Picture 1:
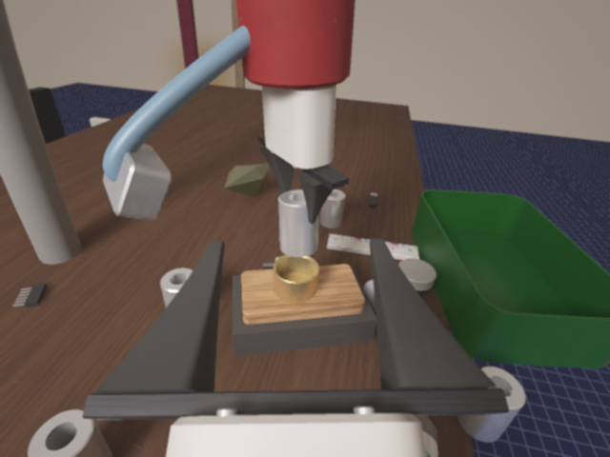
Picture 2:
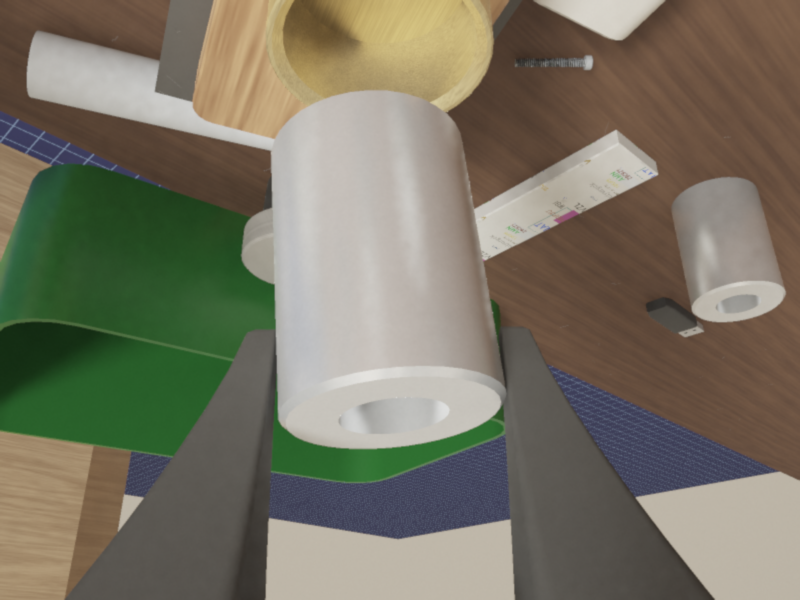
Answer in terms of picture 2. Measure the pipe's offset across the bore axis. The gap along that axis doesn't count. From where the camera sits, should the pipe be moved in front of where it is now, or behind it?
in front
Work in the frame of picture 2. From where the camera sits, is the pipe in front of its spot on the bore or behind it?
behind
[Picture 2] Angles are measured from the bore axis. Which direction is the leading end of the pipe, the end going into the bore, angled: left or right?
left
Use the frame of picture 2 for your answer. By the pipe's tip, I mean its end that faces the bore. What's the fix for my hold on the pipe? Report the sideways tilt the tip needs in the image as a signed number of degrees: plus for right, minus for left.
5.6°
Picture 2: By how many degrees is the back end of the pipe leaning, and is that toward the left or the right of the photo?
5.6°, toward the right.
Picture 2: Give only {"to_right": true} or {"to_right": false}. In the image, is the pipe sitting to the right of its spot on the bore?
{"to_right": false}
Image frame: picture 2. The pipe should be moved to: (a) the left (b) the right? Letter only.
b
